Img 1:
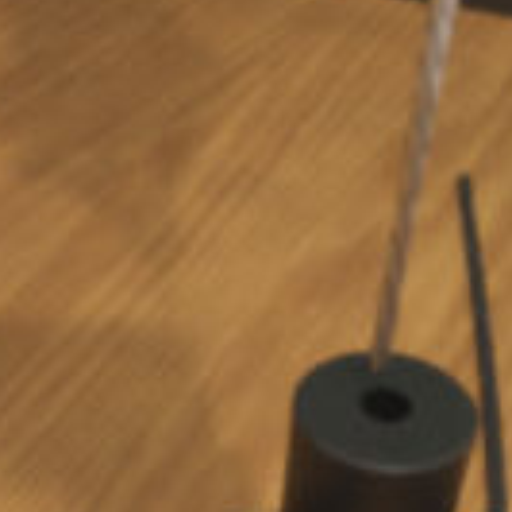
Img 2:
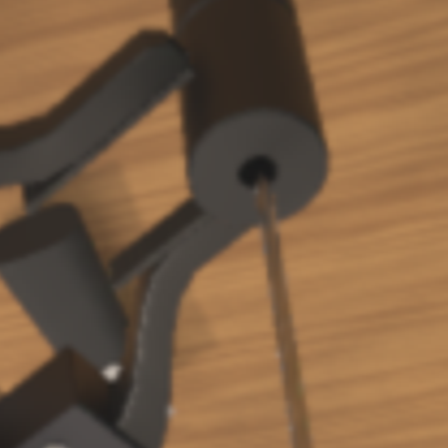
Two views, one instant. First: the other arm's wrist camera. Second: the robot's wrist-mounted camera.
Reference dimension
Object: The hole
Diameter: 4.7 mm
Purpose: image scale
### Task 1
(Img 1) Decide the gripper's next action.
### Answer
Shift the gripped piece 1.3 mm right. Then slide it straight in.
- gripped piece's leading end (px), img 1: (375, 378)
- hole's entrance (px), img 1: (385, 404)
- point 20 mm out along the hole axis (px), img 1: (422, 208)
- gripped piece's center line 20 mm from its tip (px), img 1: (411, 177)
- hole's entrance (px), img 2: (258, 172)
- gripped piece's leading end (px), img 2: (260, 174)
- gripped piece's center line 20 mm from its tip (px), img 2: (278, 289)
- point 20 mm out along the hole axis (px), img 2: (276, 284)
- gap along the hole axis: 2.3 mm
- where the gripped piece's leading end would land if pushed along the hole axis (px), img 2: (258, 162)
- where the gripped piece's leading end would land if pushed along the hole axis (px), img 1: (372, 398)
